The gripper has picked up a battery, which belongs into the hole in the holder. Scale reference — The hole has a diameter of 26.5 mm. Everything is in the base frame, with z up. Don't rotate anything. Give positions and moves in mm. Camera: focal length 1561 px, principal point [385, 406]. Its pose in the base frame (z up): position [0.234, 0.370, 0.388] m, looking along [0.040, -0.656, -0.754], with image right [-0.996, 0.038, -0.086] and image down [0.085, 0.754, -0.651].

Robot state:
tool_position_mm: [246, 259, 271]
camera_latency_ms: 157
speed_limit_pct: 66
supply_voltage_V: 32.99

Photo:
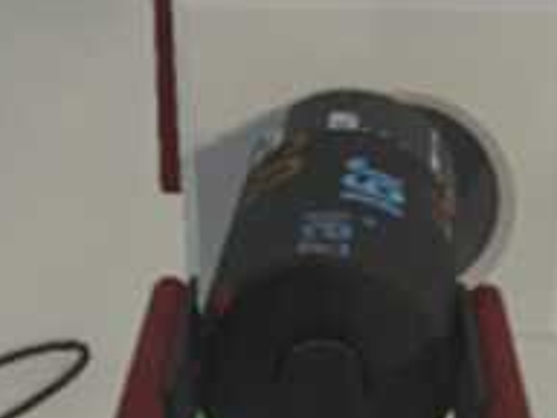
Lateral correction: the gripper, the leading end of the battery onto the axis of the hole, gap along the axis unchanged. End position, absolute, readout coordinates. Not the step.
[241, 260, 268]
